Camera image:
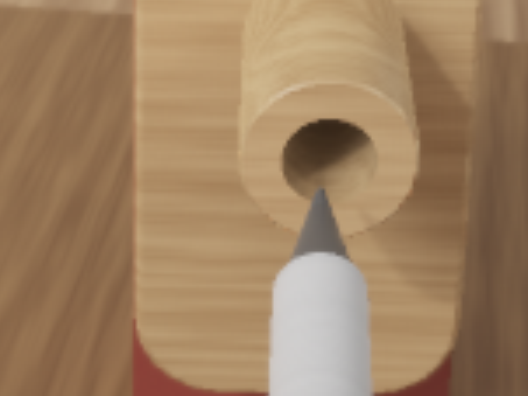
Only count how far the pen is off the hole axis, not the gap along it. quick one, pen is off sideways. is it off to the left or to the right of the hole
to the left
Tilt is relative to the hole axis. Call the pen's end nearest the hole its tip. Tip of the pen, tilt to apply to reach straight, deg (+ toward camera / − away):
2°
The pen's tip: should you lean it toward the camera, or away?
toward
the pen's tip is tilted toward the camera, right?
no
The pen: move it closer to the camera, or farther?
Farther
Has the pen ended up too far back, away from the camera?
No
